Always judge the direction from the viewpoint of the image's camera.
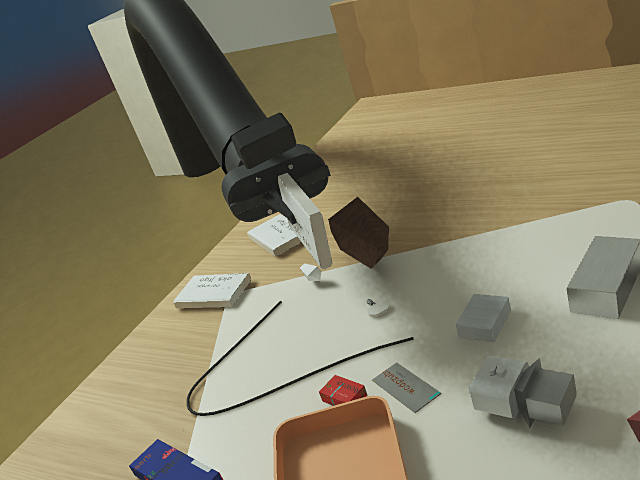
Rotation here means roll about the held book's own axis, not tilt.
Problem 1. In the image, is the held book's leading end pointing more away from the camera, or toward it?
Toward
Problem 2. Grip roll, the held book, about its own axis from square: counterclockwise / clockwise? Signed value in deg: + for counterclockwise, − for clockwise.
-4.0
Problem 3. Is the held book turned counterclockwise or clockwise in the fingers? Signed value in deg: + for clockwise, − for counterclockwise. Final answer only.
4.0
